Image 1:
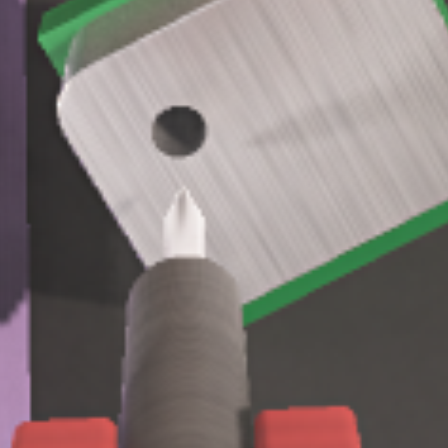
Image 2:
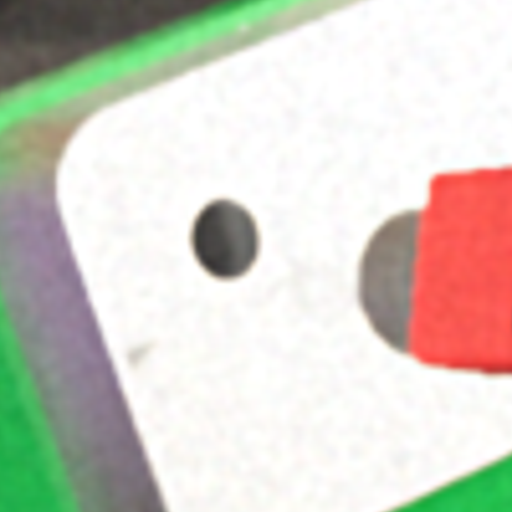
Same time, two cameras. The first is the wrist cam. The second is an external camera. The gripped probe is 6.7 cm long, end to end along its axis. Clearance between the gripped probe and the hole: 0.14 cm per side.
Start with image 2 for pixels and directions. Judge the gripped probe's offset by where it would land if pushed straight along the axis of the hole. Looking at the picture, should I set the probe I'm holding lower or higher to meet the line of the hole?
higher
